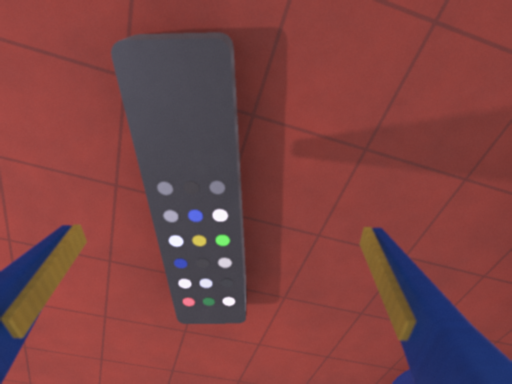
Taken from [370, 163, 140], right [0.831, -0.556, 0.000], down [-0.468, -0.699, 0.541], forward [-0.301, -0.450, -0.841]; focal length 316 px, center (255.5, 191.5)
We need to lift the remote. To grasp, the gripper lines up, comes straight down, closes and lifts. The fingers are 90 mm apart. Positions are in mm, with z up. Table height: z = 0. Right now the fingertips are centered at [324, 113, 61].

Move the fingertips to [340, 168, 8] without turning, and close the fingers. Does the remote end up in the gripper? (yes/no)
no

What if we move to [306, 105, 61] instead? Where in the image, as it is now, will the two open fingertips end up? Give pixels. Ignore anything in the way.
[69, 268] and [323, 270]

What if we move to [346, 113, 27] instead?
[161, 152] and [388, 154]

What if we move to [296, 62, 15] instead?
[164, 259] and [329, 260]
